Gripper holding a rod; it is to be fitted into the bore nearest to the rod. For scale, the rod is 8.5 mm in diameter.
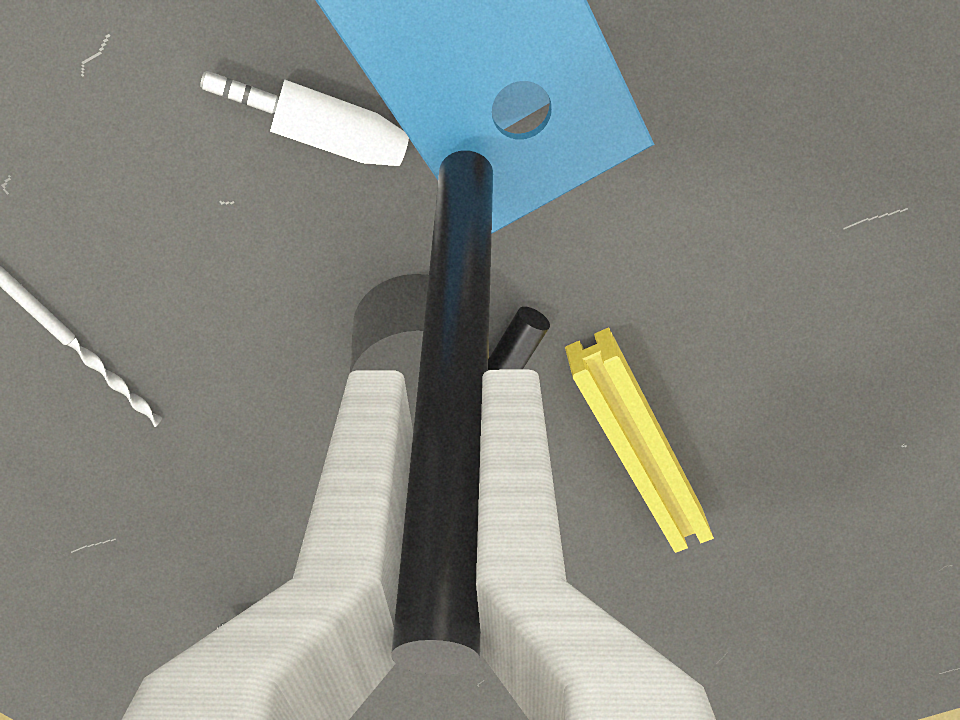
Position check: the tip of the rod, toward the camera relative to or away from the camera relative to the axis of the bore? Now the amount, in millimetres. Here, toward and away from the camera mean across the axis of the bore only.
Away, 6 mm
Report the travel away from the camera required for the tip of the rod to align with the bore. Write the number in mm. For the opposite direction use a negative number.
-6
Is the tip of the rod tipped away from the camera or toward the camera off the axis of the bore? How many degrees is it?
Toward, 8°
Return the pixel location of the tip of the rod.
(466, 173)
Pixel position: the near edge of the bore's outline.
(515, 81)
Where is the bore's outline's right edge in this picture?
(551, 103)
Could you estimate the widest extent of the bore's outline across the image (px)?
61 px
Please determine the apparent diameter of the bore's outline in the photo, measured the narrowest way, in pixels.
57 px
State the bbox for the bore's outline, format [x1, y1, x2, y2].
[491, 81, 551, 139]
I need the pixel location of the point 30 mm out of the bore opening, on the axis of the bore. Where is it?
(550, 203)
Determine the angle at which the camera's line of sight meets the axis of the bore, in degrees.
23°
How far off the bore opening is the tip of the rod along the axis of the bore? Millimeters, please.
3 mm
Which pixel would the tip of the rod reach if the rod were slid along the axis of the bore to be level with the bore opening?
(464, 164)
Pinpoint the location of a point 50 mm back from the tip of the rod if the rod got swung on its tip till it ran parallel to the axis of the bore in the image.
(497, 376)
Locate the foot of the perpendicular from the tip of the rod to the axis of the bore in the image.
(524, 118)
